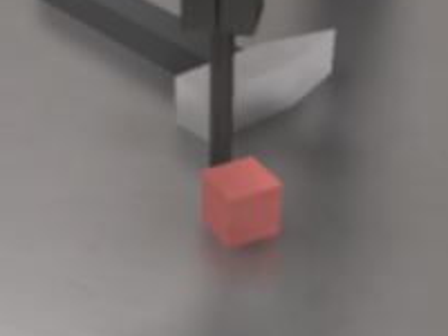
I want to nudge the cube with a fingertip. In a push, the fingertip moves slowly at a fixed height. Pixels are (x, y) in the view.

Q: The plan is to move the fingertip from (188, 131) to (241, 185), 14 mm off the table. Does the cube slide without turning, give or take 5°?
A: No
